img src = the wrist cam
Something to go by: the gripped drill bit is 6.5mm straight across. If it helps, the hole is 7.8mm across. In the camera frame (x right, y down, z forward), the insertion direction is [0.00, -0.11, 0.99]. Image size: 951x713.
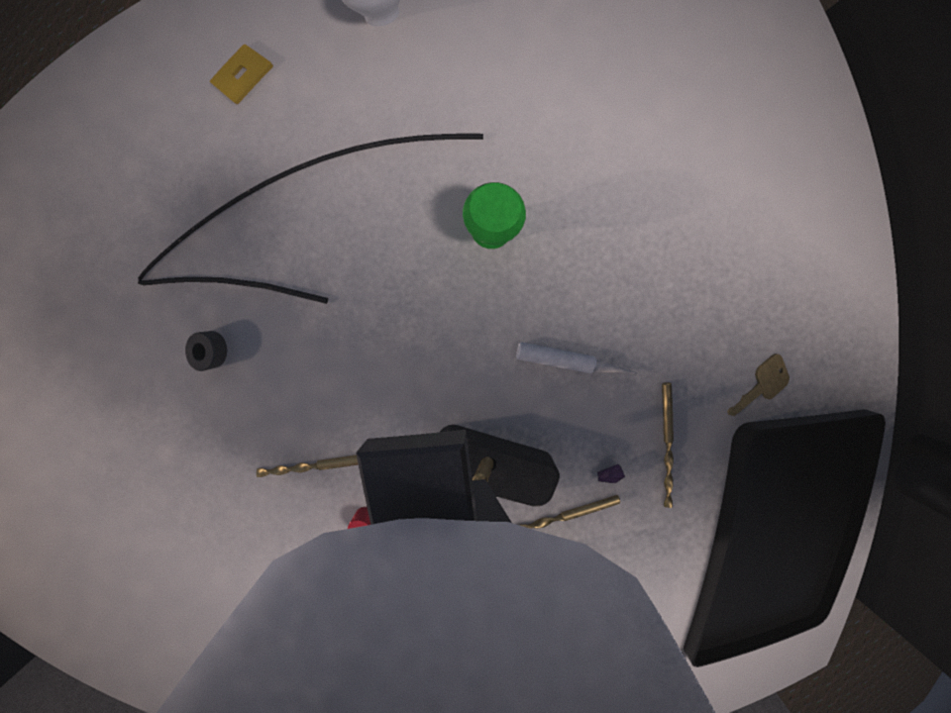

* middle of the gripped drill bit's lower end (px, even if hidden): (487, 462)
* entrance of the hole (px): (490, 464)
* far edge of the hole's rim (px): (490, 471)
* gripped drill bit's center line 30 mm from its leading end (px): (481, 476)
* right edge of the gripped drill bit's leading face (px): (492, 462)
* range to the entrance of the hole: 23.3 cm
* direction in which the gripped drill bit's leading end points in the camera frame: [0.11, 0.04, 0.99]
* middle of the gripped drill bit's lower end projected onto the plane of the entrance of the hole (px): (486, 454)
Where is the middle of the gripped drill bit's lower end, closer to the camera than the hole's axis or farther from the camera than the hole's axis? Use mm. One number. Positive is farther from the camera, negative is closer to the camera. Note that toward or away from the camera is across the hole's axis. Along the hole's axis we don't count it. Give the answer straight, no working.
-6.3
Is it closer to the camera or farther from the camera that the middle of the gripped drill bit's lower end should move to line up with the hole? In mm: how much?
farther, 6.3 mm
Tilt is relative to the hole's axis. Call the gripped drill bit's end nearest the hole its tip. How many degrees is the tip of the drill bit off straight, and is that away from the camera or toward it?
9°, away from the camera
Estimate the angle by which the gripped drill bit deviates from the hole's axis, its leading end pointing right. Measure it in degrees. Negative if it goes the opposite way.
5
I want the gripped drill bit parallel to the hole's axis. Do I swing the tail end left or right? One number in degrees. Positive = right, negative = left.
5
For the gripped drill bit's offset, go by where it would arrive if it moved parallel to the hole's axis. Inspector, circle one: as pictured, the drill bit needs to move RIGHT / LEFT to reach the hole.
Right
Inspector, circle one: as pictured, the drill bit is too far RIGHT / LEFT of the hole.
Left
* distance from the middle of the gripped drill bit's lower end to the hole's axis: 6.4 mm
